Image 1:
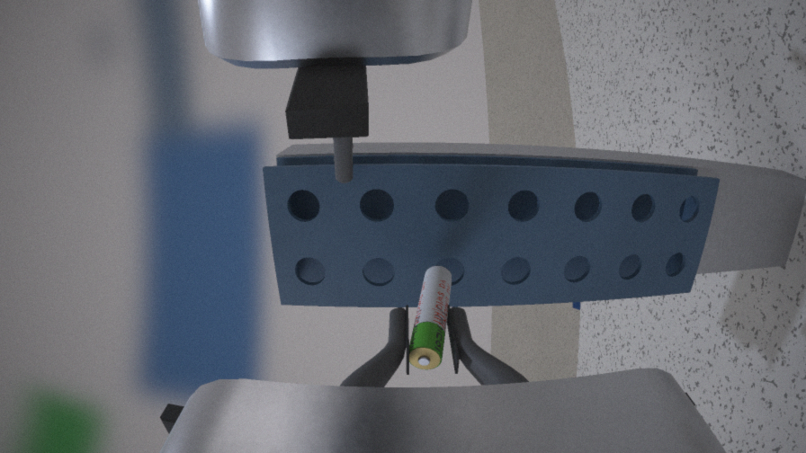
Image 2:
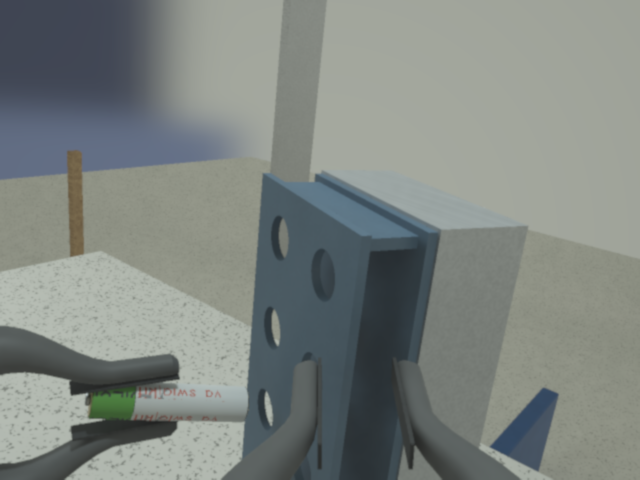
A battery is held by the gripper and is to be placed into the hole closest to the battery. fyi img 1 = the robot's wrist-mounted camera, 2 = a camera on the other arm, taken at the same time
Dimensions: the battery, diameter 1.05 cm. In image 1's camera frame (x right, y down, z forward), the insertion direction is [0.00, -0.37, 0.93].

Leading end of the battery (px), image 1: (438,276)
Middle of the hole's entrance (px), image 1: (448,272)
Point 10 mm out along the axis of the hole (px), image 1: (451,284)
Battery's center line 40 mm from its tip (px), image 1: (426,349)
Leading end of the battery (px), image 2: (244,404)
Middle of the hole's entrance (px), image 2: (264,409)
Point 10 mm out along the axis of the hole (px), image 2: (234,415)
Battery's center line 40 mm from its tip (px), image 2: (105,399)
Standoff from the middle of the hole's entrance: 8.0 mm
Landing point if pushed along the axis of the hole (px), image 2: (268,400)
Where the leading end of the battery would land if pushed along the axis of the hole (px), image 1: (436,267)

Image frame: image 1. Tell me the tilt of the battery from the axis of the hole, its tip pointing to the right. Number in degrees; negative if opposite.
11

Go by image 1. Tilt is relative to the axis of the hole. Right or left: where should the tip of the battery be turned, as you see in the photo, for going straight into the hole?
left

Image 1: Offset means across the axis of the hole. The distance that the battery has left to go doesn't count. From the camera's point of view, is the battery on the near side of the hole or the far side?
The near side.

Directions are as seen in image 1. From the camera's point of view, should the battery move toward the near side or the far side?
Toward the far side.

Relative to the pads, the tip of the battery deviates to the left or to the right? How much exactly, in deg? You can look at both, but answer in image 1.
Right, 10°

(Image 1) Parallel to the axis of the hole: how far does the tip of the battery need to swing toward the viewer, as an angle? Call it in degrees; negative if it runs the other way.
-4

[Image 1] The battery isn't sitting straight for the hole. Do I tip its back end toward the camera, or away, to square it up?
Toward
